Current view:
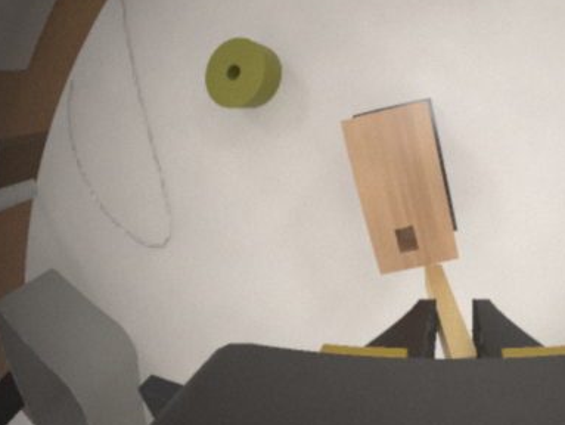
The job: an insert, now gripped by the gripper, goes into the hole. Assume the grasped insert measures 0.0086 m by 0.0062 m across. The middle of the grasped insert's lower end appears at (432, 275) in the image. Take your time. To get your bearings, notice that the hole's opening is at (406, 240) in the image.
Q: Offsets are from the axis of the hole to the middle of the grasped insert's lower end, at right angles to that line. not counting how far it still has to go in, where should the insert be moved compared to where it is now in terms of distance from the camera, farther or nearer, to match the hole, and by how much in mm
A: nearer, 13.4 mm
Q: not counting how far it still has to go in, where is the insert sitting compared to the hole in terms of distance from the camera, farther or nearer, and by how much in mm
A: farther, 13.4 mm
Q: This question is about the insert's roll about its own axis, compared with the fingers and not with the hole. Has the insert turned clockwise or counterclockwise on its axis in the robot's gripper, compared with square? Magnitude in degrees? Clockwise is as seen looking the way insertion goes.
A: Clockwise, 0.3°
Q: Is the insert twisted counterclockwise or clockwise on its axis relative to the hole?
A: Clockwise
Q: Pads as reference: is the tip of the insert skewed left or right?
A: Left
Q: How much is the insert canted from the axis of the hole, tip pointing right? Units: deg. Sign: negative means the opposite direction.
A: -6.1
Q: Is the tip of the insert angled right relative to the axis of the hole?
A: No
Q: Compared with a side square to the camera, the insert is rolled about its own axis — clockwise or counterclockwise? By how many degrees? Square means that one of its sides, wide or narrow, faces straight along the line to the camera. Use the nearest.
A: Clockwise, 14.8°
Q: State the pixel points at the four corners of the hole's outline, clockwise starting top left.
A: (394, 230), (412, 226), (418, 250), (400, 254)
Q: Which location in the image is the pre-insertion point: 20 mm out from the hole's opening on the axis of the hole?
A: (404, 262)
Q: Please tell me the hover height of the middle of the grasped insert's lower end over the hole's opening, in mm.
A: 0.6 mm
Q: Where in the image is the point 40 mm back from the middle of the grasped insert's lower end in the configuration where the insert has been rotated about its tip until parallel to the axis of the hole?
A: (439, 338)
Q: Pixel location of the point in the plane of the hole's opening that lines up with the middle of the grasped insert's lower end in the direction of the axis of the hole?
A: (432, 274)
